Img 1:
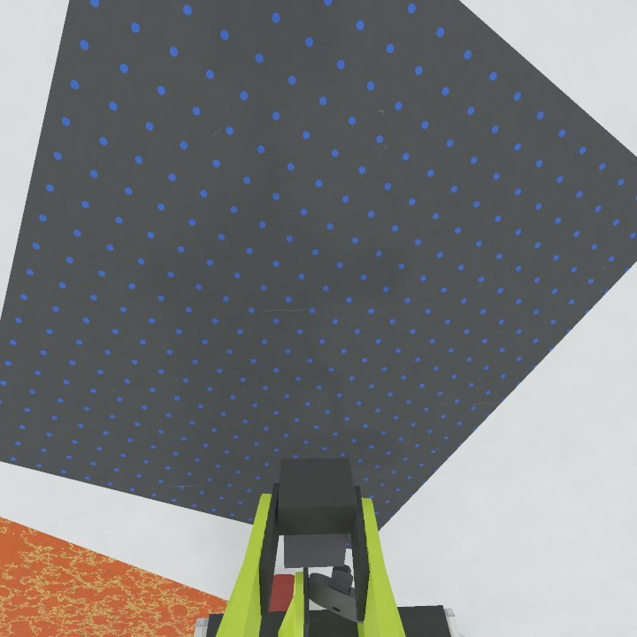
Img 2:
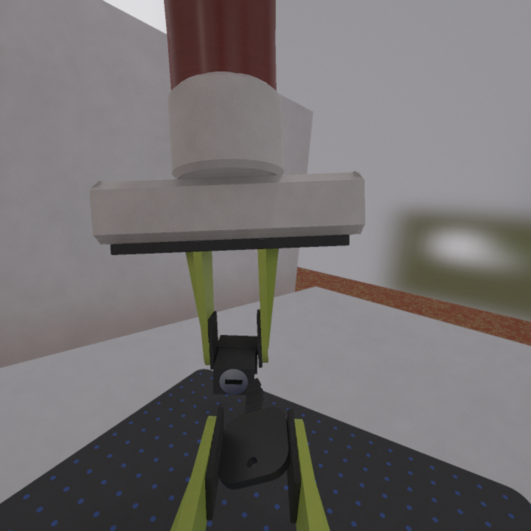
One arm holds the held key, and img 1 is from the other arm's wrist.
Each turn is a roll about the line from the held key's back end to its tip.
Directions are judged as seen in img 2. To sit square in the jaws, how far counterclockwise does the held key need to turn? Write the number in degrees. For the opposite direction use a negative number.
-22
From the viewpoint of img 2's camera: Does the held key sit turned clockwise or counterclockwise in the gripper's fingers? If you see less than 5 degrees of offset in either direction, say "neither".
Counterclockwise
